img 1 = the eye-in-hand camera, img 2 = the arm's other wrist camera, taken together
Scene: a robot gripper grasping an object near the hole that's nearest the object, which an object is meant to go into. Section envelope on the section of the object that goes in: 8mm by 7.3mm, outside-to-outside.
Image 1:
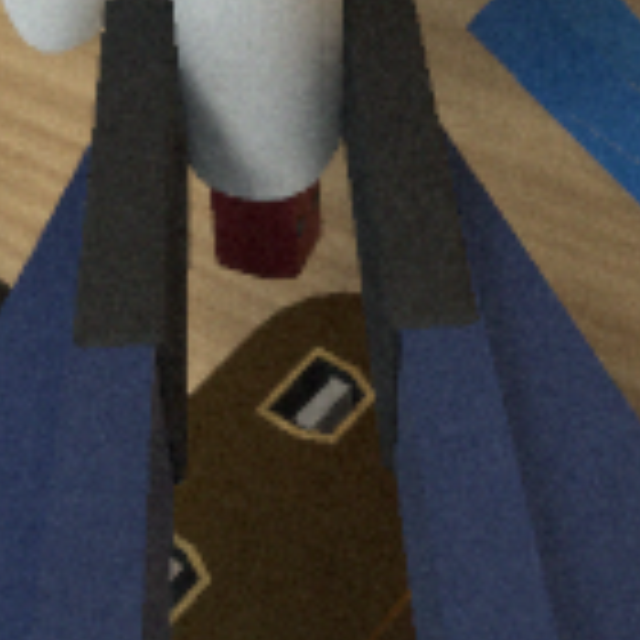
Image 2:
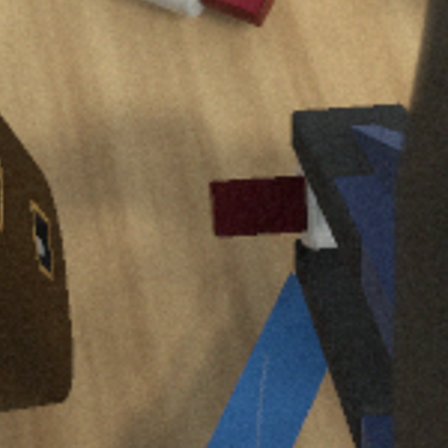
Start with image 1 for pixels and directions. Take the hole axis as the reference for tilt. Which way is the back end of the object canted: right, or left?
It's canted right.
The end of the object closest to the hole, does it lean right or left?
It leans left.
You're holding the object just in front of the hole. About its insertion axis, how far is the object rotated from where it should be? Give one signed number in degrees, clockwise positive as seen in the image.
-18°
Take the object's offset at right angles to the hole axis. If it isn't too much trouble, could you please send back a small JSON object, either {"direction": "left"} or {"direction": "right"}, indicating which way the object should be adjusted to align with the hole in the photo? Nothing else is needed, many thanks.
{"direction": "right"}
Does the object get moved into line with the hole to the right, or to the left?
right
